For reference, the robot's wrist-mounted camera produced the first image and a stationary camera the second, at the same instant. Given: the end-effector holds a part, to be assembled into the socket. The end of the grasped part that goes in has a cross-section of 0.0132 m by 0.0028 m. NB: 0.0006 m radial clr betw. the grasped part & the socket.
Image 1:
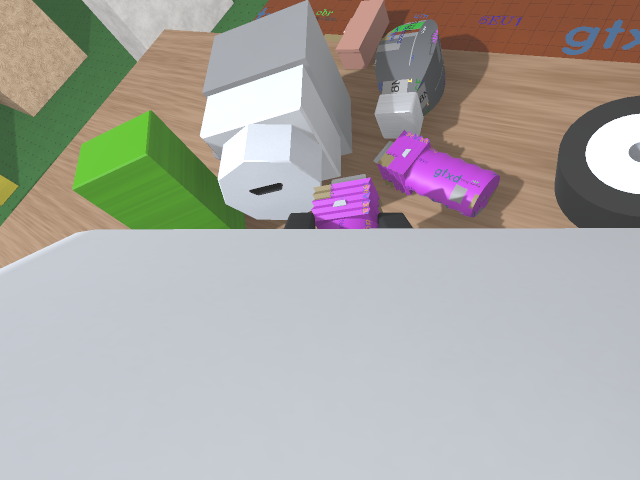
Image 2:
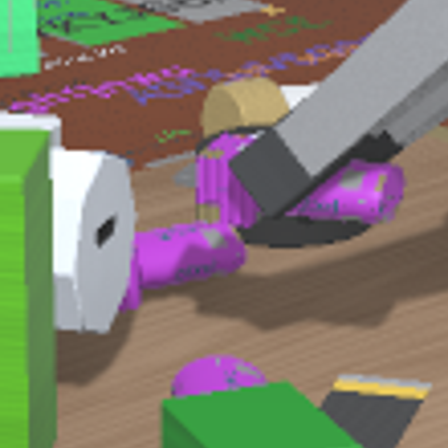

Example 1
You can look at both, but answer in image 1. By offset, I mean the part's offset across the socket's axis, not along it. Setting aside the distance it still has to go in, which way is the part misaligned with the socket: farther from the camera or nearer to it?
Nearer
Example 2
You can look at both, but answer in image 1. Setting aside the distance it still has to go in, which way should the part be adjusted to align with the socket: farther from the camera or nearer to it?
Farther
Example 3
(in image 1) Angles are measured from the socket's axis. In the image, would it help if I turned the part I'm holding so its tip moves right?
No
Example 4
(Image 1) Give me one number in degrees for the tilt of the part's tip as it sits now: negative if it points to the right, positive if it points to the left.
-3°
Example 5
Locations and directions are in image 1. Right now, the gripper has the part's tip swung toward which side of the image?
Right
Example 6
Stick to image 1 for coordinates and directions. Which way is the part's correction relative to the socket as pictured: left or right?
Left
